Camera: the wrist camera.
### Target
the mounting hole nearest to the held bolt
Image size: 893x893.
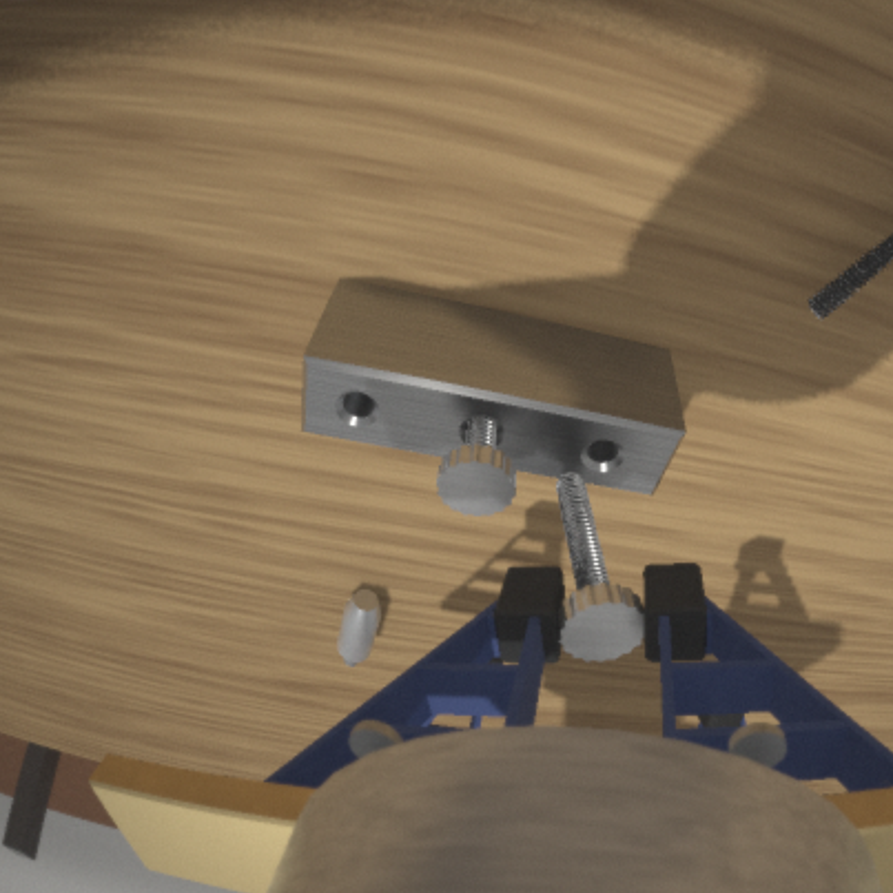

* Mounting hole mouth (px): (603, 455)
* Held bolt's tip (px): (570, 483)
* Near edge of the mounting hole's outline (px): (602, 444)
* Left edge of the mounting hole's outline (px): (587, 456)
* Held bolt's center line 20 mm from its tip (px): (584, 549)
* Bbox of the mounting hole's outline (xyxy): [587, 444, 618, 467]
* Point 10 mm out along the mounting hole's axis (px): (605, 492)
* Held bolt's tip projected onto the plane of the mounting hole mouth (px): (570, 474)
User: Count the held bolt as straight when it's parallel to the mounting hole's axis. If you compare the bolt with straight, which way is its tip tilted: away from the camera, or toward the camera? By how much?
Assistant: Away from the camera, 9 degrees
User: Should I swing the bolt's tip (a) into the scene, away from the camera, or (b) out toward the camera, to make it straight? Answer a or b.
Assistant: b
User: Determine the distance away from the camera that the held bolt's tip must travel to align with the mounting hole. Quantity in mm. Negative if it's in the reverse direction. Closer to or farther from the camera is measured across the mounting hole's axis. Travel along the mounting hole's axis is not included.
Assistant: -4.7
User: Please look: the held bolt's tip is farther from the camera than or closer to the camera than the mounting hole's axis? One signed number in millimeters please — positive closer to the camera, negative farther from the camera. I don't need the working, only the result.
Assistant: -4.7
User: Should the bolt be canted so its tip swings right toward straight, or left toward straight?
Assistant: Right
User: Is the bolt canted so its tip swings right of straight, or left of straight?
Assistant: Left
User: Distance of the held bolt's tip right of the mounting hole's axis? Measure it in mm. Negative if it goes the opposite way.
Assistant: -6.8
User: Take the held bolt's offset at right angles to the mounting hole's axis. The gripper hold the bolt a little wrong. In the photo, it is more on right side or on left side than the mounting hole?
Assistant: Left side
